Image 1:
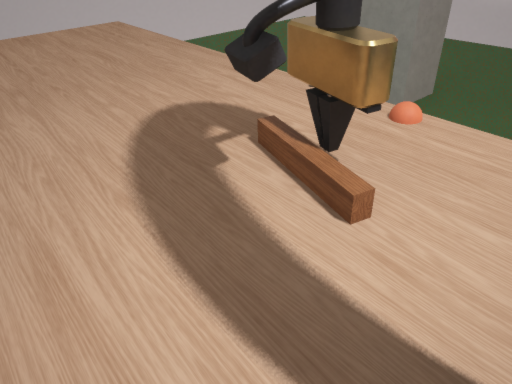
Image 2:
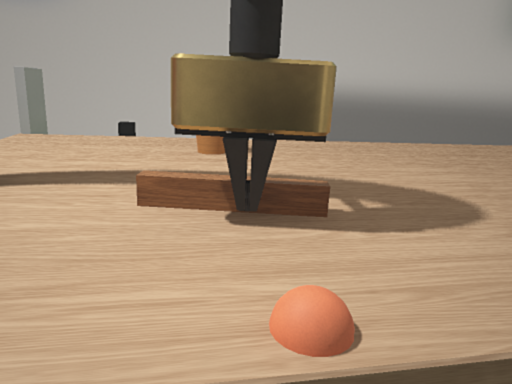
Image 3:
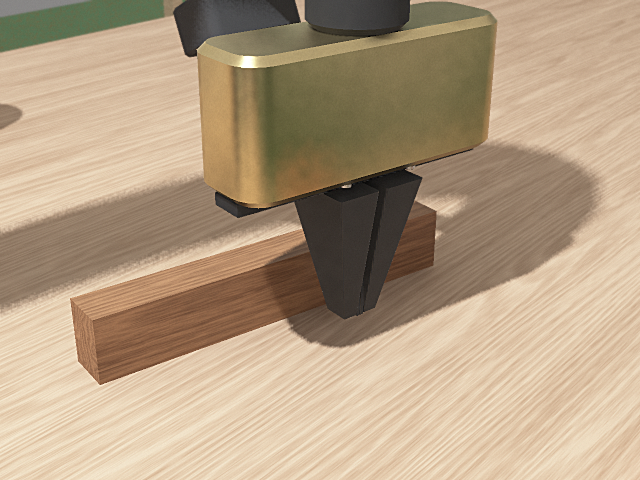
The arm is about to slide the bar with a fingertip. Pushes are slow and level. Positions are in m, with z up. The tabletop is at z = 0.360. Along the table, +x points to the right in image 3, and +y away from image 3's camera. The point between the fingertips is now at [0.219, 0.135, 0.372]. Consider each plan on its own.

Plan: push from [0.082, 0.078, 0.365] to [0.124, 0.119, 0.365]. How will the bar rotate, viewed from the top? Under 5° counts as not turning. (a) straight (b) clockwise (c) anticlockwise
a

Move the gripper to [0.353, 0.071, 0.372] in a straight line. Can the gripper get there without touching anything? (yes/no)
yes

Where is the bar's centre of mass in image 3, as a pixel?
[271, 280]

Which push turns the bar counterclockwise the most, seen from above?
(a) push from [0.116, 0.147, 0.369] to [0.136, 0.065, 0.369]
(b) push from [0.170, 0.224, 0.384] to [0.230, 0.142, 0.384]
(a)

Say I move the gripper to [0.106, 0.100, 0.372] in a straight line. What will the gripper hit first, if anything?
The bar
